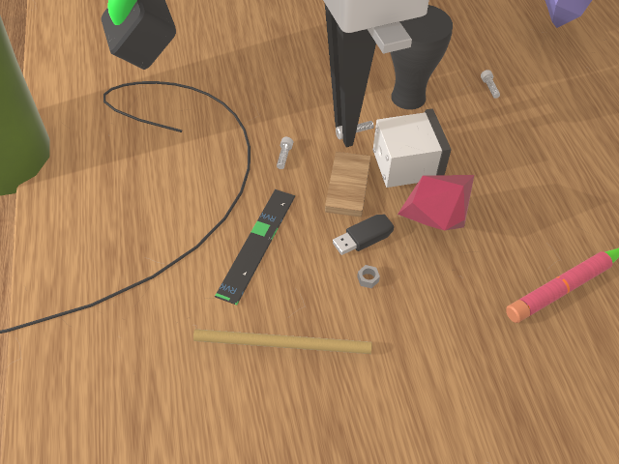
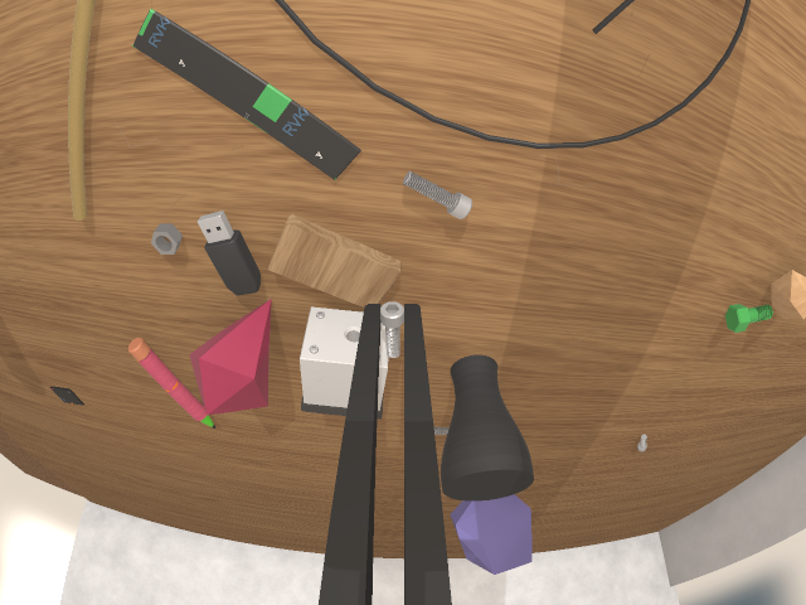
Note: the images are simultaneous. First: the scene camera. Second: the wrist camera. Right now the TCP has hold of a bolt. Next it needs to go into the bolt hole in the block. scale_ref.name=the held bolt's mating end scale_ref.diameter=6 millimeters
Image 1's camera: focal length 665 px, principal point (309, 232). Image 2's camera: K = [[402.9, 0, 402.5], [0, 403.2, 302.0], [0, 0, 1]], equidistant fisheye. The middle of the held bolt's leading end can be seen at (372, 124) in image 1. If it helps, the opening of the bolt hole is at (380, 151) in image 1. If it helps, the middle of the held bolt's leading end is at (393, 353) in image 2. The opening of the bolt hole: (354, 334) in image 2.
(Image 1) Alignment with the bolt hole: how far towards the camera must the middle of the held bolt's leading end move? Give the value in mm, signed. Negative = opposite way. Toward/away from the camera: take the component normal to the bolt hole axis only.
4.2
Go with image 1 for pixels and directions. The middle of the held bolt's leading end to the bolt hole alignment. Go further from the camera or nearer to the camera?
nearer
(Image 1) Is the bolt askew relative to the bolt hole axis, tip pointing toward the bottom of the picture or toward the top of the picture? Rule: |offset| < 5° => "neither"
up
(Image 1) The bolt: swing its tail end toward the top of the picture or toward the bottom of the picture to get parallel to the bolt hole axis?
up
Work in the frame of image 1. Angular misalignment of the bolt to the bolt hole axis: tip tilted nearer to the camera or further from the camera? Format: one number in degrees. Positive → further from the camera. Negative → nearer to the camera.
5
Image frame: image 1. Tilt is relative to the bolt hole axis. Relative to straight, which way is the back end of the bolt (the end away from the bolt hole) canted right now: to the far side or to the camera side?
Camera side
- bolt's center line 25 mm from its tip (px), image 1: (340, 132)
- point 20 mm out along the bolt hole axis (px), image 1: (353, 155)
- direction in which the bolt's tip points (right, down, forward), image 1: [0.94, -0.27, 0.20]
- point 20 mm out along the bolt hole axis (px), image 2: (356, 302)
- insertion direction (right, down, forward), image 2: [-0.14, 0.71, 0.69]
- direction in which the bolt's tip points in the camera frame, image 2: [0.00, 0.72, 0.69]
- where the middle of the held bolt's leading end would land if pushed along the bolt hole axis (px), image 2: (392, 356)
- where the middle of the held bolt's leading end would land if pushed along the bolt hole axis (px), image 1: (375, 124)
